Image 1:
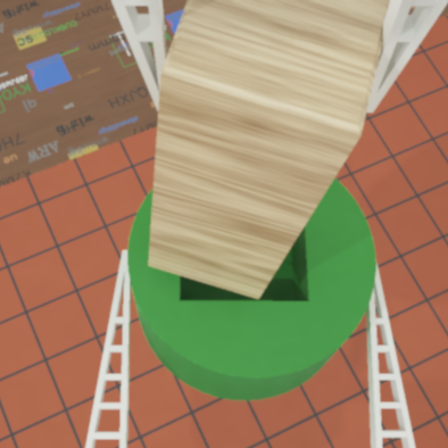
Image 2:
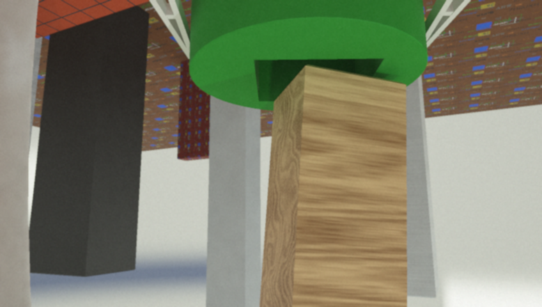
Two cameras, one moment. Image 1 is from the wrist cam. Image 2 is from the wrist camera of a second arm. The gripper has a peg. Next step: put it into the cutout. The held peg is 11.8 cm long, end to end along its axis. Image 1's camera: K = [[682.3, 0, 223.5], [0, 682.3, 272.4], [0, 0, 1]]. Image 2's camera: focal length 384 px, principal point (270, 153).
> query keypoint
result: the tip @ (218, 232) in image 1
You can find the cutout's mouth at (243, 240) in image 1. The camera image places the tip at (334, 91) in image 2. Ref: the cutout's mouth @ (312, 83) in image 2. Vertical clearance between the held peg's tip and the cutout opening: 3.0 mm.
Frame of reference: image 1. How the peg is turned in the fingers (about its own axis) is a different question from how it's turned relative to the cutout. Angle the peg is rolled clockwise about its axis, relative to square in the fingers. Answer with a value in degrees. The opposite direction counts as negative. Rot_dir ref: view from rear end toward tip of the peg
16
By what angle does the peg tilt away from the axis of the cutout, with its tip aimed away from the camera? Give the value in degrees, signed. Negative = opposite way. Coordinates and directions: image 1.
1
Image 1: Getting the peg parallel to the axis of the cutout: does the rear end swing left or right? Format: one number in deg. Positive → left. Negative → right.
5
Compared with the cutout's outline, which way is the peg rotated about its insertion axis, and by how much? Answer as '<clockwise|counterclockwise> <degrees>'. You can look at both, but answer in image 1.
clockwise 16
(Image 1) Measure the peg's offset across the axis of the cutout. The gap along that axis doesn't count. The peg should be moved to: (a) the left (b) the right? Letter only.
b
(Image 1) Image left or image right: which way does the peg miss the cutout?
Image left
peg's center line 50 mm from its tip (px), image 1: (238, 171)
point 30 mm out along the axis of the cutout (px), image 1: (249, 205)
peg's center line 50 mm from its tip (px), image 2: (329, 210)
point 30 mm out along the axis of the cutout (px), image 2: (314, 153)
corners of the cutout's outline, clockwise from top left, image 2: (253, 59), (384, 58), (356, 100), (258, 101)
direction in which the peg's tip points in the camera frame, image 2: [0.07, -0.98, 0.21]
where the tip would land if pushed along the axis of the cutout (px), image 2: (334, 84)
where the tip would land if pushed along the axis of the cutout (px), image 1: (218, 235)
